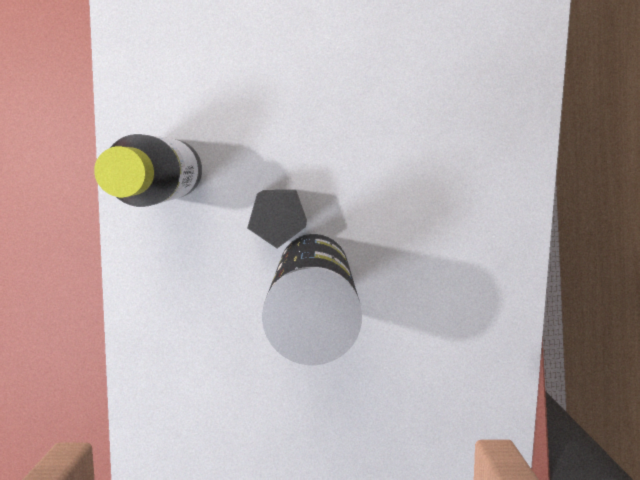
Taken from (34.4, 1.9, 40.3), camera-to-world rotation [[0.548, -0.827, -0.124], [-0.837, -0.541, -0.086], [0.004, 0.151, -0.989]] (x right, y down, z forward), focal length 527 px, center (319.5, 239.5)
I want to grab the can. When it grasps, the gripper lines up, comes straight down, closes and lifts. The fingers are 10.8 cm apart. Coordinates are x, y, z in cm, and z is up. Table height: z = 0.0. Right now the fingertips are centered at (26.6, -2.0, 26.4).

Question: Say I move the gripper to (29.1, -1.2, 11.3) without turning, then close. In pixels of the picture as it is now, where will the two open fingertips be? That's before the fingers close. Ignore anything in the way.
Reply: (216, 271) and (408, 270)

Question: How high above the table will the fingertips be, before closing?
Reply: 11.3 cm

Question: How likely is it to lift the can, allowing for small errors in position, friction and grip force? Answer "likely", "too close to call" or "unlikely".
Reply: too close to call

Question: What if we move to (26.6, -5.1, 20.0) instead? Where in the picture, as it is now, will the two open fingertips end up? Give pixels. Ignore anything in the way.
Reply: (226, 416) and (488, 414)

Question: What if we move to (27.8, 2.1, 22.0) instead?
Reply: (62, 312) and (362, 310)

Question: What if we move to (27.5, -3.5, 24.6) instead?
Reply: (173, 436) and (511, 434)
